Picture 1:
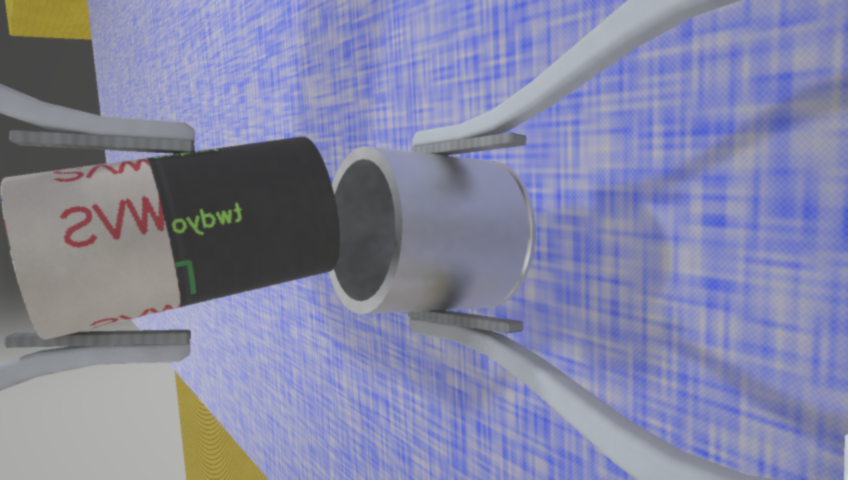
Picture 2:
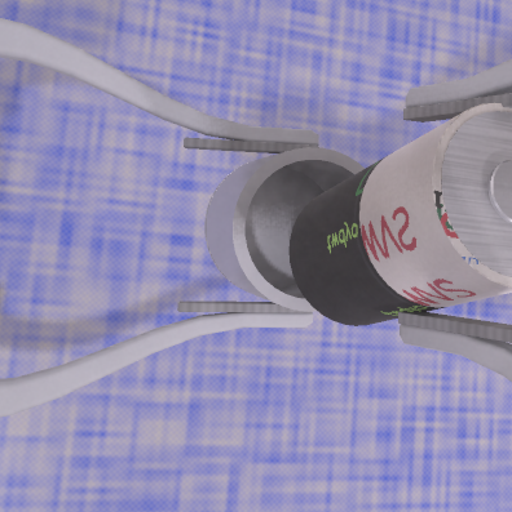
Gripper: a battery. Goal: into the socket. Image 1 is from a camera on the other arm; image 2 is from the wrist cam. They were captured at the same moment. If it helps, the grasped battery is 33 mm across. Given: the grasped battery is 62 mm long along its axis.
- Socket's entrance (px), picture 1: (359, 230)
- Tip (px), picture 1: (315, 204)
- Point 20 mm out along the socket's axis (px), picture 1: (278, 227)
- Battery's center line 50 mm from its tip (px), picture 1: (85, 248)
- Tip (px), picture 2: (353, 256)
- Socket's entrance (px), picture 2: (314, 229)
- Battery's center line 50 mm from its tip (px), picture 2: (477, 207)
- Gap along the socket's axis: 8.1 mm
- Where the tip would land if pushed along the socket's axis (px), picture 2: (342, 254)
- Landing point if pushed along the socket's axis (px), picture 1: (346, 206)
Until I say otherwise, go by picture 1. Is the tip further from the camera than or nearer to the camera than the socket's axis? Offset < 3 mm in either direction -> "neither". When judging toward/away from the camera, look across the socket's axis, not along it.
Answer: Further
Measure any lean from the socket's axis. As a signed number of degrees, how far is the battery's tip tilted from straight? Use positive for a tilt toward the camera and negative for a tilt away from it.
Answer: +7°
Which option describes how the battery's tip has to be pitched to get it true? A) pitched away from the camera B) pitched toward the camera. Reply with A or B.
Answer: A
